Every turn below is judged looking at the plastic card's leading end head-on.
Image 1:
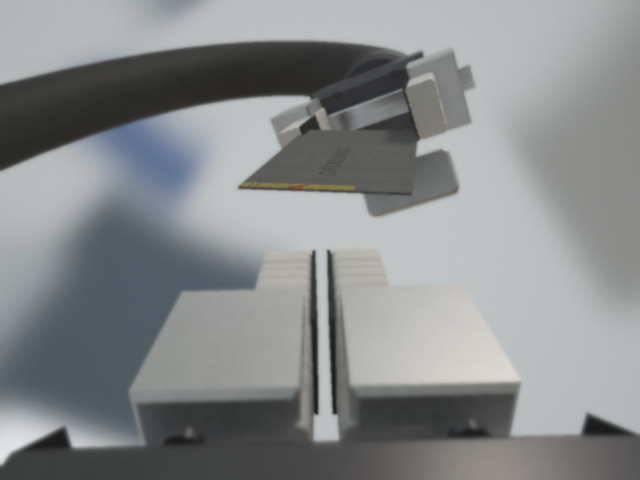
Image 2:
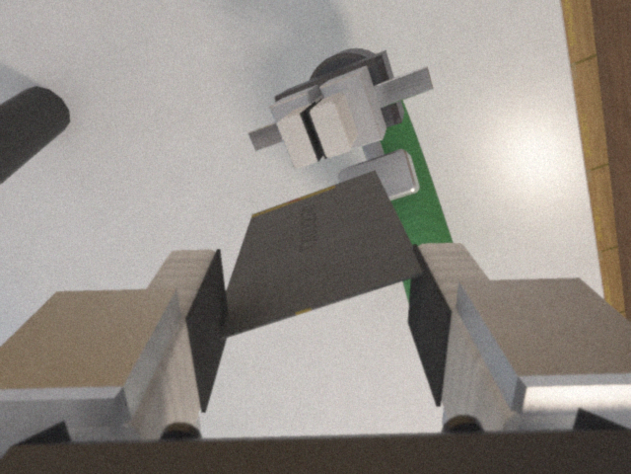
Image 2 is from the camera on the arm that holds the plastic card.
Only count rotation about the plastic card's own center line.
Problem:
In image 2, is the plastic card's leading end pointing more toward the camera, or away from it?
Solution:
Away
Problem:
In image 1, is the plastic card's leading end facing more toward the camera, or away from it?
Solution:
Toward
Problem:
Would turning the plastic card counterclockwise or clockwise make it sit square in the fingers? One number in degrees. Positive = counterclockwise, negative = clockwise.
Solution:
19
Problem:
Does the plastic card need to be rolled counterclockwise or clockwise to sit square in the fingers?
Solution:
Counterclockwise
